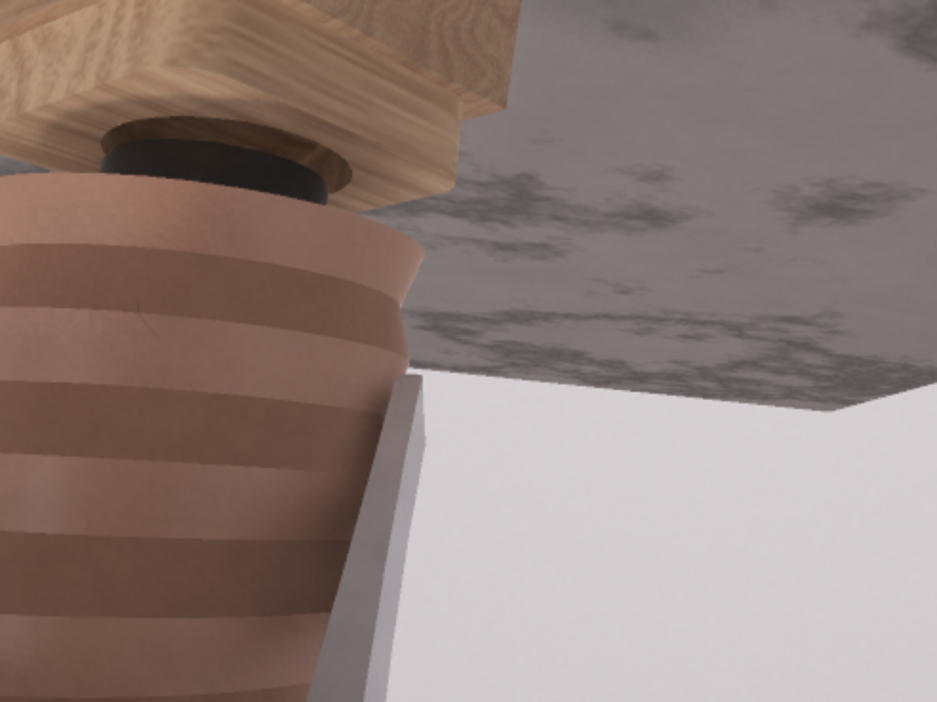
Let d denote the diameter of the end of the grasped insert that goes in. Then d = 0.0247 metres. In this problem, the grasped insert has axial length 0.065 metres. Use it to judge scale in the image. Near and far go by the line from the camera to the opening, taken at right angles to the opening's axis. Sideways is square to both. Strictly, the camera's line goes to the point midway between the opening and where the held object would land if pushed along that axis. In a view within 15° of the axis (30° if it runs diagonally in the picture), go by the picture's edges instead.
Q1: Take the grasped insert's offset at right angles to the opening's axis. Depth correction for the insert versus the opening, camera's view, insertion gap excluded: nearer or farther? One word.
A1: farther
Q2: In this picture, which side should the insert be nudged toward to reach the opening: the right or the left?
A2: It should be nudged toward the right.
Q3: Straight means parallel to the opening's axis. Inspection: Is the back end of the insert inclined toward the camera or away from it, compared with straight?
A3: The back end is inclined 5° away from the camera.
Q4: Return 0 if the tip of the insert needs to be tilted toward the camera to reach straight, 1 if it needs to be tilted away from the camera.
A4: 1
